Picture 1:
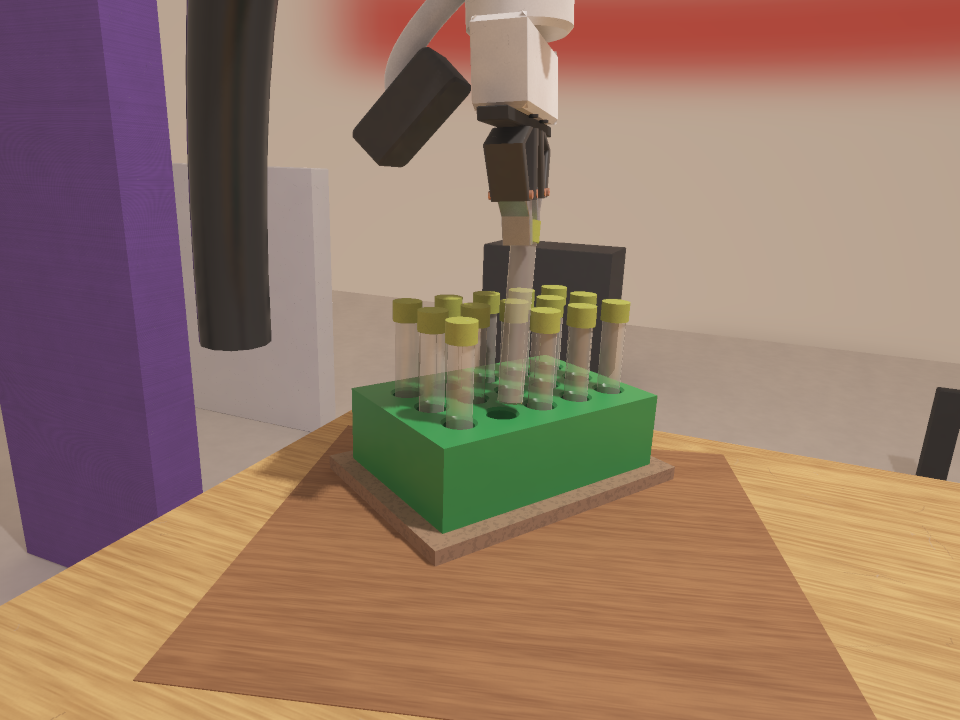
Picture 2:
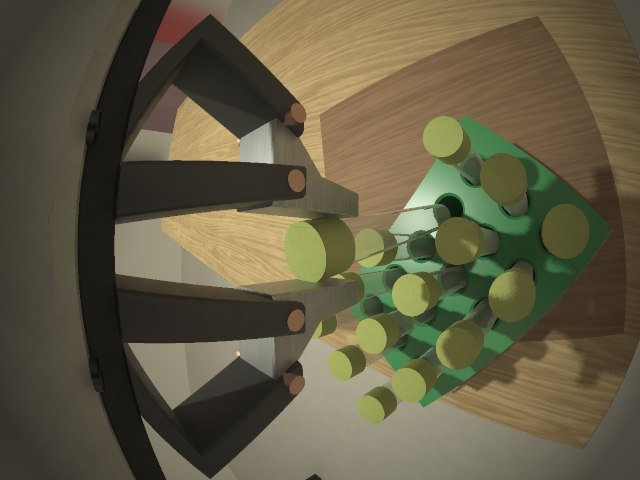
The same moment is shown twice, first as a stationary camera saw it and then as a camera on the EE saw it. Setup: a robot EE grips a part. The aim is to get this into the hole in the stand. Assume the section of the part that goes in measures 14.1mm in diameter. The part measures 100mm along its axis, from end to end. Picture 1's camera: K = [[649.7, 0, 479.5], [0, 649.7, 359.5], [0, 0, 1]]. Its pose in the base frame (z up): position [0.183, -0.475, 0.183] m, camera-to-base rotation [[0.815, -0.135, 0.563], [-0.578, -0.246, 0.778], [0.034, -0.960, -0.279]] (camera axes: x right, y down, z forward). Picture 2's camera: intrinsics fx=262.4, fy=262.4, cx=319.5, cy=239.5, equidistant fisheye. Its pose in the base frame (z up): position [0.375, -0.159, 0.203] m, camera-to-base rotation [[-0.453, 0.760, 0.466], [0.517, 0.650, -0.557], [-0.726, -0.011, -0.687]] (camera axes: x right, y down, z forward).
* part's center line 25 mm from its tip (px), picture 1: [513, 358]
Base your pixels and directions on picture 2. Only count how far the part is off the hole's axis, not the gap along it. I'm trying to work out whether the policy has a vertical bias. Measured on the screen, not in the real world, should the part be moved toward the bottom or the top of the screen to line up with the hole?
Top
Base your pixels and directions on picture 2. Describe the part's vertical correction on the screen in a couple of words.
Move it up
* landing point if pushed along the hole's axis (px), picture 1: [509, 411]
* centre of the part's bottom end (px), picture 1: [510, 402]
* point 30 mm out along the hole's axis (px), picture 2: [429, 203]
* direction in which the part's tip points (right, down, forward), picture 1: [-0.08, 0.99, 0.11]
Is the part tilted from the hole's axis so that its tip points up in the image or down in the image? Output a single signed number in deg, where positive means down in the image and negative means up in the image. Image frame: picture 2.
-10
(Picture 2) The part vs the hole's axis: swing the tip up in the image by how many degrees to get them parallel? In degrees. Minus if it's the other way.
-10
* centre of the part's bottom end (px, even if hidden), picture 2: [439, 216]
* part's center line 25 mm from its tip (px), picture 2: [422, 220]
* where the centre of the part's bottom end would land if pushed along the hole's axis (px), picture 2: [442, 216]
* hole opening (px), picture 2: [448, 209]
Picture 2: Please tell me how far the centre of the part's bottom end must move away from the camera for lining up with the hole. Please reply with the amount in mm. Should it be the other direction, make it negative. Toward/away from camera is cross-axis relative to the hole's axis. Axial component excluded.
-2.4
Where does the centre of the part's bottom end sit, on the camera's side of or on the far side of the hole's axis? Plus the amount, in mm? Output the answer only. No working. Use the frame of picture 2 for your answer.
2.4 mm to the far side
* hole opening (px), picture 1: [501, 413]
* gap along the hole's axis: 5.3 mm
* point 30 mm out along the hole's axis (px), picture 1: [503, 361]
